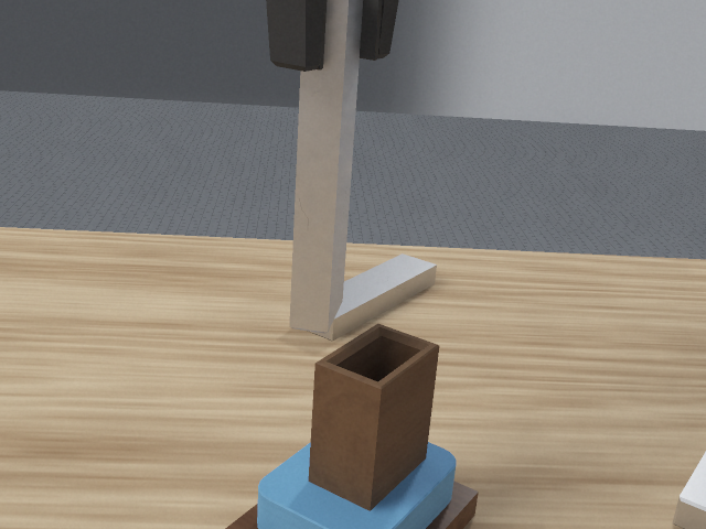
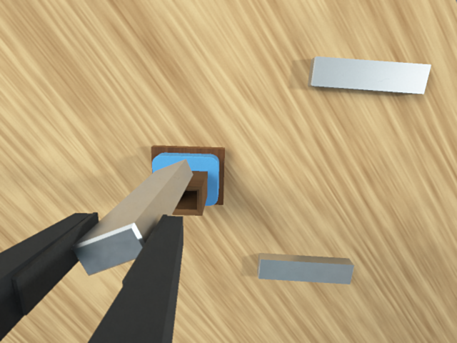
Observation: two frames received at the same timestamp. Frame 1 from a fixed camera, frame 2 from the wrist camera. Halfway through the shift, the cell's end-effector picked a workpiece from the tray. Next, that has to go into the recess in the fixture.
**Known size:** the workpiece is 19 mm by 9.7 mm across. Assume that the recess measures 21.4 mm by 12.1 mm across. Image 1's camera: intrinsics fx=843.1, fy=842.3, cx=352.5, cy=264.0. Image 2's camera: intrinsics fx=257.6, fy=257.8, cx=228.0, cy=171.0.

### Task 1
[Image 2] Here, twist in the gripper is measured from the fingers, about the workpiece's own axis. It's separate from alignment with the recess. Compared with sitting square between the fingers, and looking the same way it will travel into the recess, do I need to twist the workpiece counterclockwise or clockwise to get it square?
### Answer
clockwise
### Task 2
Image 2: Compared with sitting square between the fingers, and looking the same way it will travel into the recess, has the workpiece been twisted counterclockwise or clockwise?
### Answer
counterclockwise
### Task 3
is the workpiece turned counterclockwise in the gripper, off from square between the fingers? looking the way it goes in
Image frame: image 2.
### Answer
yes
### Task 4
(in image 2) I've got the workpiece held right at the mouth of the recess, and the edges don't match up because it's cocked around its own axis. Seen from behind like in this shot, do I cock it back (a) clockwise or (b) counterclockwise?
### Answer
a
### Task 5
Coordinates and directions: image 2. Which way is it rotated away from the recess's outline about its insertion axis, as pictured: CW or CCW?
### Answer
CCW
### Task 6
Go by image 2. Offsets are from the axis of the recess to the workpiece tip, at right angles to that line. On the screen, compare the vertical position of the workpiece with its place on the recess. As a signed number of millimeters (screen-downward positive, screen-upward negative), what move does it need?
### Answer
+18.7 mm
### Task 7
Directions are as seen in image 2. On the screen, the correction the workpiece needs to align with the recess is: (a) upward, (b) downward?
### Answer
(b) downward
